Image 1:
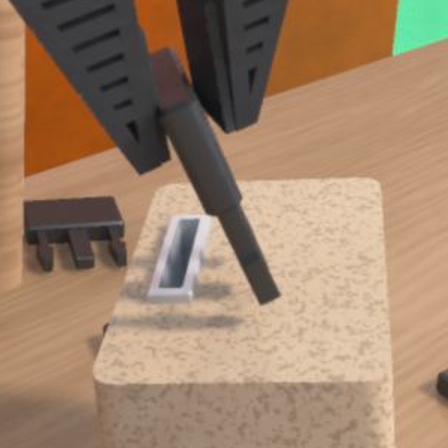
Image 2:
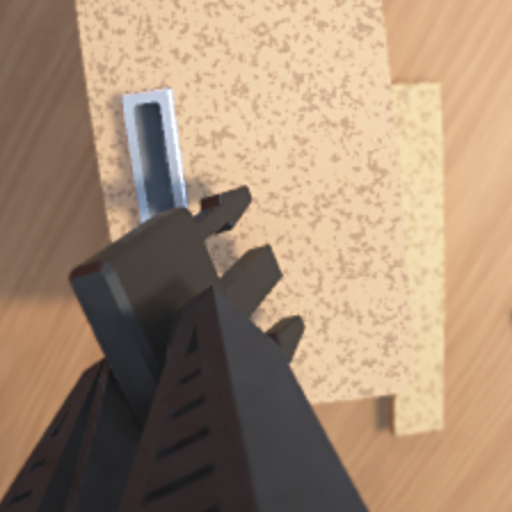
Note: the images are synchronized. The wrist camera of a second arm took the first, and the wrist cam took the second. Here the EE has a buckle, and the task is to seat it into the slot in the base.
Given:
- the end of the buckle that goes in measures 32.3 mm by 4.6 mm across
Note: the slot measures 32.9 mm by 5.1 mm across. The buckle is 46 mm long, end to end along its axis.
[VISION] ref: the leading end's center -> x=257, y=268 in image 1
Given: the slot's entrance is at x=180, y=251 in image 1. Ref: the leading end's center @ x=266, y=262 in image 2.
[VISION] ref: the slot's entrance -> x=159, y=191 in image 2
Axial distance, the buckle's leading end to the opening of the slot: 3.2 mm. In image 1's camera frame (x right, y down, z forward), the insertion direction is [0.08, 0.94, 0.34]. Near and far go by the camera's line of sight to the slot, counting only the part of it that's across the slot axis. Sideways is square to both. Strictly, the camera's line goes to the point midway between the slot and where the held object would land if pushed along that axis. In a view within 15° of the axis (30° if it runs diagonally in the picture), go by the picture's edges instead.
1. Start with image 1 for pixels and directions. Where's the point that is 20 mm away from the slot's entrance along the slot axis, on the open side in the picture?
x=172, y=167

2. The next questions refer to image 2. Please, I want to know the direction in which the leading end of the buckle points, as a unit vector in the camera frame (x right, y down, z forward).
[0.32, -0.27, 0.91]

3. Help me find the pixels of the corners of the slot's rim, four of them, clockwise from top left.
x=132, y=104, x=159, y=100, x=186, y=275, x=159, y=278

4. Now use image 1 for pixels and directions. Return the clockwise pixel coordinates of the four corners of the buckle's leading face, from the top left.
x=235, y=243, x=254, y=234, x=281, y=296, x=260, y=306

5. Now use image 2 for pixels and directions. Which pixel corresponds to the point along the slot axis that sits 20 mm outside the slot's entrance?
x=136, y=216

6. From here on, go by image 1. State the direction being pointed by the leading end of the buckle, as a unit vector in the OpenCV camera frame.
[0.40, 0.85, 0.35]

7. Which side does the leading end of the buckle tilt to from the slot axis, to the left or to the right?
right

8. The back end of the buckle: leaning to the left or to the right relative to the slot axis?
left

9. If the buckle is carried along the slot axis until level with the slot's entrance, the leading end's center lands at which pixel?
x=258, y=282

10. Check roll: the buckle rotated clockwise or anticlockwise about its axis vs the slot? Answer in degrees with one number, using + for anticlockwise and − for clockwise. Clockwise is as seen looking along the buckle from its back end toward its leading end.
15

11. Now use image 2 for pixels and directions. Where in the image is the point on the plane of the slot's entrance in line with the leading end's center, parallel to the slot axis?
x=267, y=257

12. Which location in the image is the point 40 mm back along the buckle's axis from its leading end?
x=165, y=373

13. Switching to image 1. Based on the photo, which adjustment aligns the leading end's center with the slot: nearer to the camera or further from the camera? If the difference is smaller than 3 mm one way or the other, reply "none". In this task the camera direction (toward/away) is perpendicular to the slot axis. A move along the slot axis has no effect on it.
further

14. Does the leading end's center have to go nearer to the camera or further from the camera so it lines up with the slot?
further

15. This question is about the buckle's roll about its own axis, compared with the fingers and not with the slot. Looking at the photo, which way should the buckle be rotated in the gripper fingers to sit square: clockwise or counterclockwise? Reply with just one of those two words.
counterclockwise
